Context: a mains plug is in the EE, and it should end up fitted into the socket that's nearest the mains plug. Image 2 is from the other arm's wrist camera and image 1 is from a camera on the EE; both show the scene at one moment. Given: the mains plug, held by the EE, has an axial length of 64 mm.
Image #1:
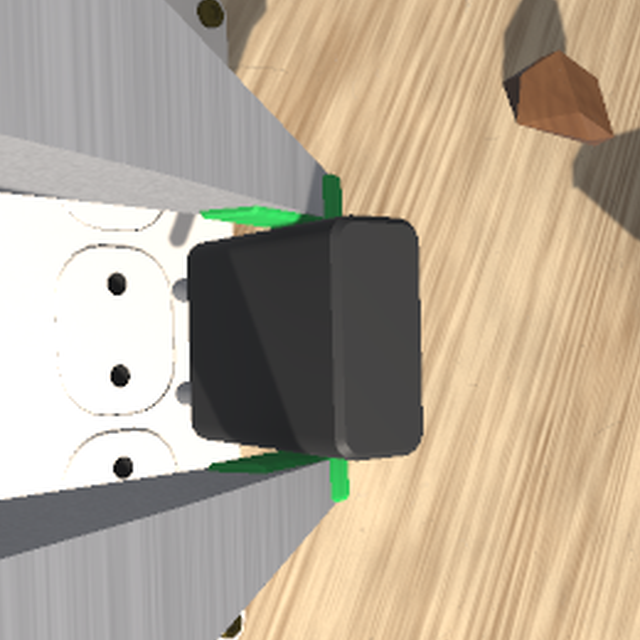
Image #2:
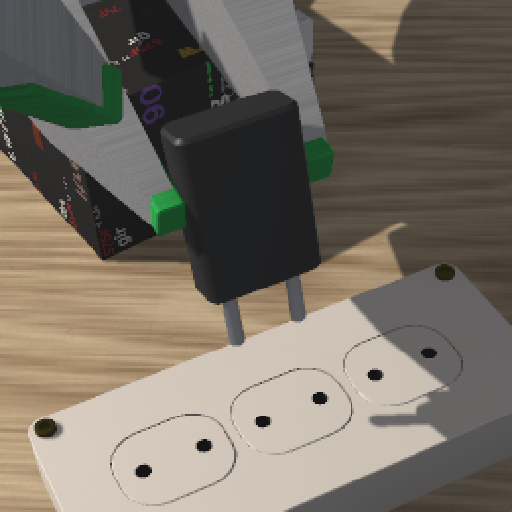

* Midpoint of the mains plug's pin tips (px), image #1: [183, 342]
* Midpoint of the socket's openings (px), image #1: [118, 330]
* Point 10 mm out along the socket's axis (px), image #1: [148, 328]
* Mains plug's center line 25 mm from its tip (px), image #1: [247, 340]
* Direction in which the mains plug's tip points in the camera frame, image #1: [-0.64, -0.01, 0.77]
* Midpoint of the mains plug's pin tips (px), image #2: [268, 330]
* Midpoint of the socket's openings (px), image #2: [291, 409]
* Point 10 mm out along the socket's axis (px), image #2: [290, 387]
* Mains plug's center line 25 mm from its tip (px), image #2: [254, 252]
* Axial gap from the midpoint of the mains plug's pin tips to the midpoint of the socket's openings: 29.1 mm
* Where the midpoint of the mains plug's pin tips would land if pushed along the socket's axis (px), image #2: [273, 398]
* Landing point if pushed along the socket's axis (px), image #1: [91, 344]

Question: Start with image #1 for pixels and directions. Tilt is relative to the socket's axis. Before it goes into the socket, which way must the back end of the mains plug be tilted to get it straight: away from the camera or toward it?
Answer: The back end must be tilted 14.0° away from the camera.

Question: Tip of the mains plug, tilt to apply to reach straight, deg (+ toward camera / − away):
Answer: 14.0°

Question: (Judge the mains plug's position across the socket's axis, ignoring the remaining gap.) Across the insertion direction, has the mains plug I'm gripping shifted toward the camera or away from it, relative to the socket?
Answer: It has shifted toward the camera.

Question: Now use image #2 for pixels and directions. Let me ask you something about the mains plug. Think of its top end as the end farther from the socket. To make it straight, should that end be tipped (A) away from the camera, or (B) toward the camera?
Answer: B

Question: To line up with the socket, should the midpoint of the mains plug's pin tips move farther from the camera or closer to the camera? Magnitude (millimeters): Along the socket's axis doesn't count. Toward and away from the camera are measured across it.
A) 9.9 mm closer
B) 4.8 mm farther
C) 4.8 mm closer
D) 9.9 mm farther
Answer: C

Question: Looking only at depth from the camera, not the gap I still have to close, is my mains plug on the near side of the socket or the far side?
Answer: It's on the far side.
